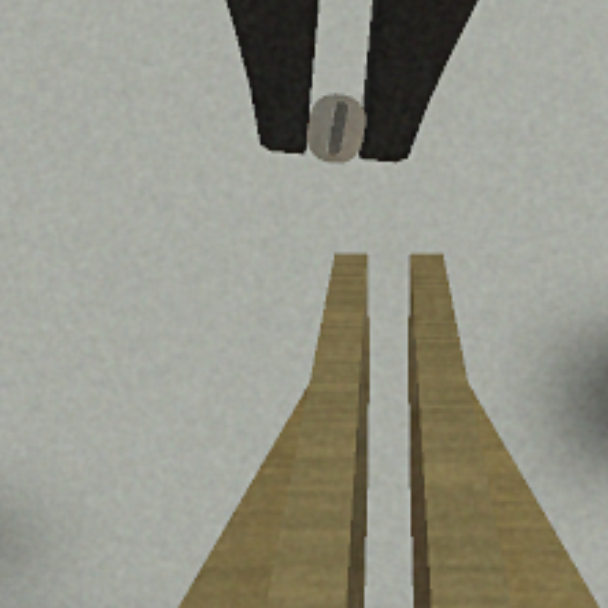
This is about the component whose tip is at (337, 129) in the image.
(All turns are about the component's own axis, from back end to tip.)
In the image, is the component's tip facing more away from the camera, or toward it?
Toward
